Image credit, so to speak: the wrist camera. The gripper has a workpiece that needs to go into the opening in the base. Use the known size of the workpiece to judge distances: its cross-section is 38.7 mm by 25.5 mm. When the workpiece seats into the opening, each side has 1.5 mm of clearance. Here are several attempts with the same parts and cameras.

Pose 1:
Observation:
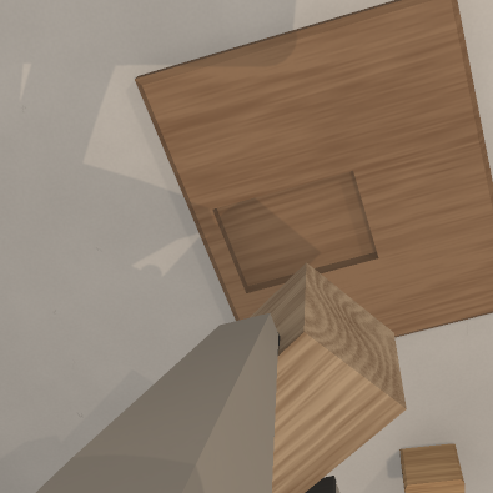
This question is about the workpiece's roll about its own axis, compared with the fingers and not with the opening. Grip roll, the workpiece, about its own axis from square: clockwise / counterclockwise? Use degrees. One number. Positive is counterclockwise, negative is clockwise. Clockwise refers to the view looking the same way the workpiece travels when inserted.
31
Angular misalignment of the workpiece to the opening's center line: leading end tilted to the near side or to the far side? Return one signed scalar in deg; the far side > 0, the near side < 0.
-1
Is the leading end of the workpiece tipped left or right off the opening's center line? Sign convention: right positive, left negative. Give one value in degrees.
-1
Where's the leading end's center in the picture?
(290, 354)

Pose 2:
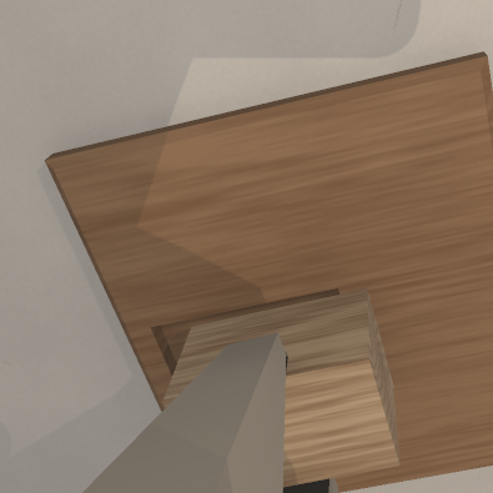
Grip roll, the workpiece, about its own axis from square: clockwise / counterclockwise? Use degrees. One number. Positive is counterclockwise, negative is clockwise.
-2
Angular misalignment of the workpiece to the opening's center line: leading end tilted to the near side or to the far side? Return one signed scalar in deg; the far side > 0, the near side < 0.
0
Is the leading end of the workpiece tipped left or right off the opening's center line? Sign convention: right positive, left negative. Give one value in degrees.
0
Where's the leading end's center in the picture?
(295, 356)

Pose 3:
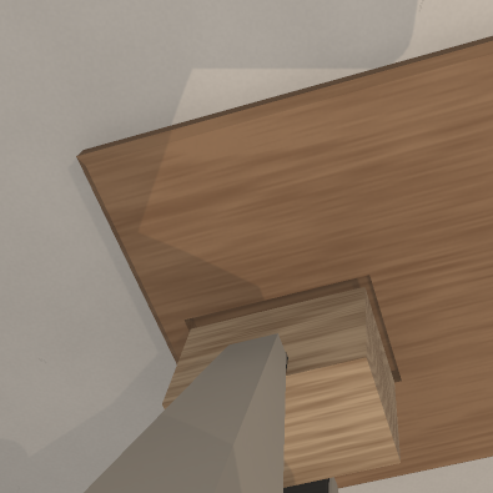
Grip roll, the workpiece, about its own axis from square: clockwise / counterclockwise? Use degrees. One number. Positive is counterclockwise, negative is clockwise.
0
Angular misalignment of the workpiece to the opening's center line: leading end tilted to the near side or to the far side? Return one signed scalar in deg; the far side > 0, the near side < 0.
0
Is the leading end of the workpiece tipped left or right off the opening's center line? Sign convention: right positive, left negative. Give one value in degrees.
0
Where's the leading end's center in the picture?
(295, 356)
